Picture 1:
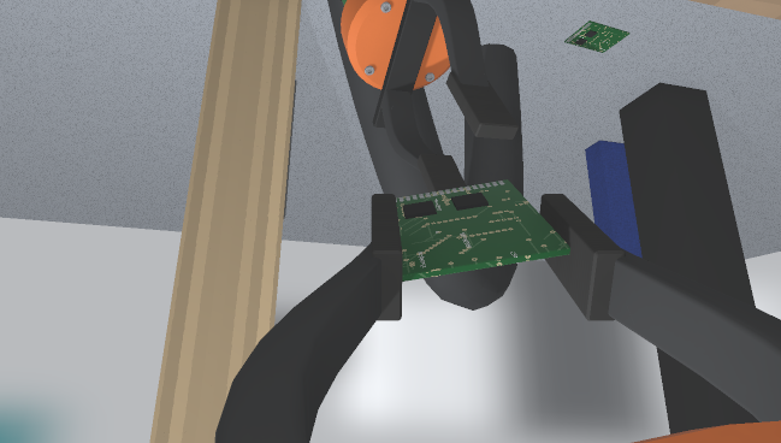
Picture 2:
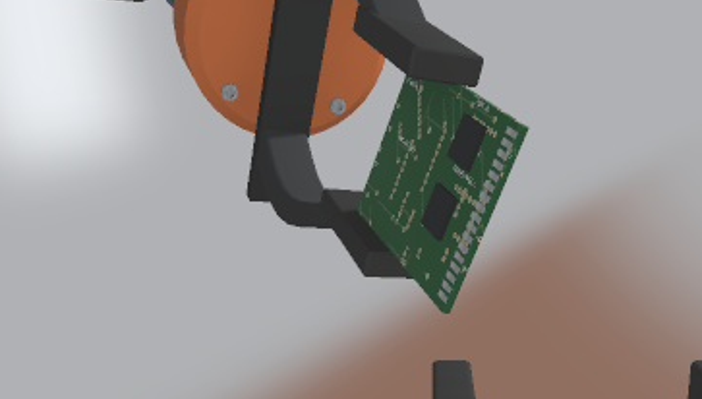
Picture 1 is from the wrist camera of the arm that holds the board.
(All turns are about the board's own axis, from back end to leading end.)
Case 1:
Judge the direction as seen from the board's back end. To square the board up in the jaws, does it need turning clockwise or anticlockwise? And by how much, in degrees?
9 degrees clockwise
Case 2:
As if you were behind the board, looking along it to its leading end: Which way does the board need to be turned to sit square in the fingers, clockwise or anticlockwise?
clockwise
